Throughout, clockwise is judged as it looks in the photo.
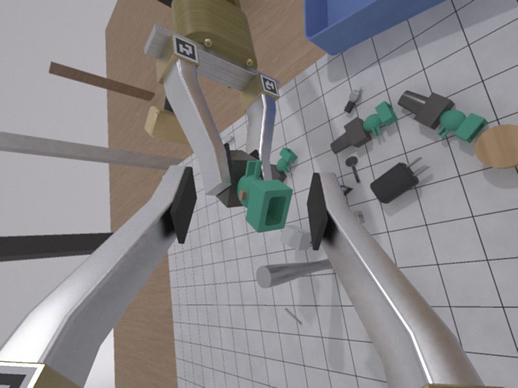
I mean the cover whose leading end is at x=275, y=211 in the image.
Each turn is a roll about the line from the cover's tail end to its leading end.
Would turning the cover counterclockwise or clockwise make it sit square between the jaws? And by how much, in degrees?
11° clockwise
